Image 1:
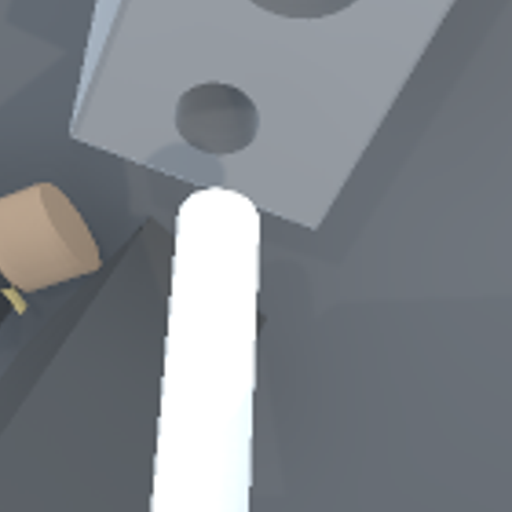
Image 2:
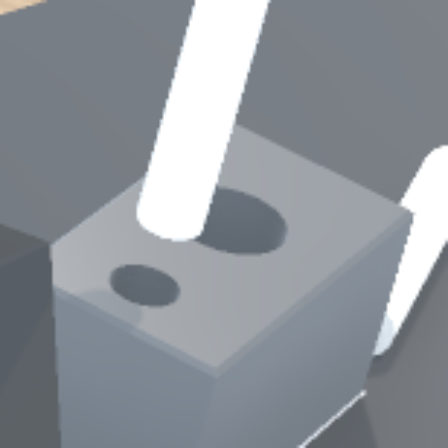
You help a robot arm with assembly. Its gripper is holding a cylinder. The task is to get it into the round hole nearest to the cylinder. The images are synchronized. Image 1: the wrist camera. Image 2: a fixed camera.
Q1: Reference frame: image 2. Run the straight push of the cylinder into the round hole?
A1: Not yet. Shift the cylinder 1.1 mm left and 4.0 mm away from the camera. Then guide it straight in.
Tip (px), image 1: (218, 220)
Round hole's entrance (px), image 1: (216, 119)
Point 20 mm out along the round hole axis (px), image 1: (206, 225)
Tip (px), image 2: (169, 219)
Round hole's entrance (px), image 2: (144, 285)
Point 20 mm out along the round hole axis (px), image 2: (174, 172)
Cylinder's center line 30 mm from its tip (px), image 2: (219, 46)
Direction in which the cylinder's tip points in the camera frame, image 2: [-0.19, 0.80, 0.57]
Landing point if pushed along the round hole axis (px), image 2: (147, 301)
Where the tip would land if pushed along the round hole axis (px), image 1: (225, 146)
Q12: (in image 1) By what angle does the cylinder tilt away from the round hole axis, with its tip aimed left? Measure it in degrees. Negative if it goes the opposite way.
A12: 1
